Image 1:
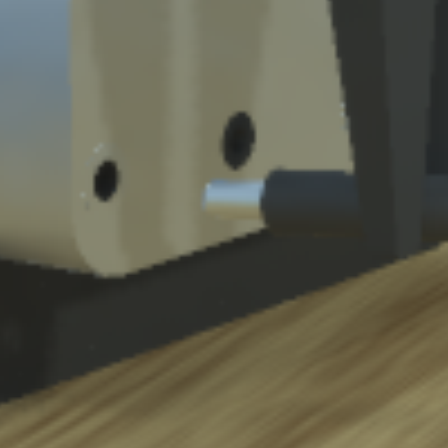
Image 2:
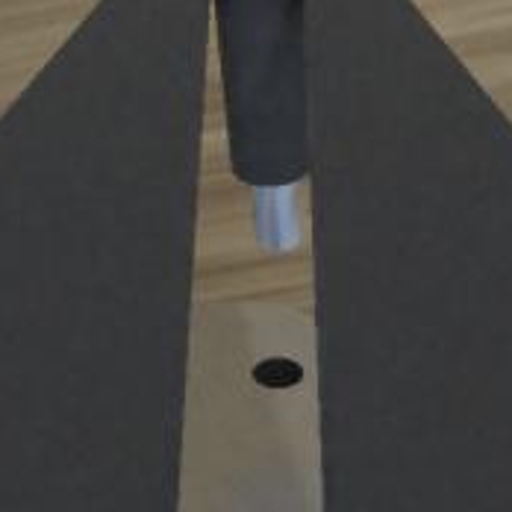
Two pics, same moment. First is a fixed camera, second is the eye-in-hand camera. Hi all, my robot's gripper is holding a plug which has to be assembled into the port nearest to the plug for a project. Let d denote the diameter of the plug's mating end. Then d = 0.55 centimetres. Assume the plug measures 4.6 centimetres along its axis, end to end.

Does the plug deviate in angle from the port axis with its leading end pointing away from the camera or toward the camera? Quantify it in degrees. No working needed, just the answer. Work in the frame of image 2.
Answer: away, 4°
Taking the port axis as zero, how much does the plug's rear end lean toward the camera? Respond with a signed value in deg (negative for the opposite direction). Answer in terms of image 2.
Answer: 4
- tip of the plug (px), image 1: x=209, y=198
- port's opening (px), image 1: x=105, y=180
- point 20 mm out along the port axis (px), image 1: x=218, y=198
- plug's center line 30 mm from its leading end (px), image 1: x=395, y=206
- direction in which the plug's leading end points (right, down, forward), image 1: [-0.83, -0.08, 0.56]
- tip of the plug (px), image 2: x=280, y=242
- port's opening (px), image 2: x=278, y=373
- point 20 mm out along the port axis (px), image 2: x=278, y=232
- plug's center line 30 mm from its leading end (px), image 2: x=259, y=11
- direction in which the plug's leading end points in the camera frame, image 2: [0.07, 0.88, 0.46]
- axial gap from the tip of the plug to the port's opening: 18.6 mm
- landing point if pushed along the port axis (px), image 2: x=279, y=372
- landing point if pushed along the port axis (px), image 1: x=105, y=182
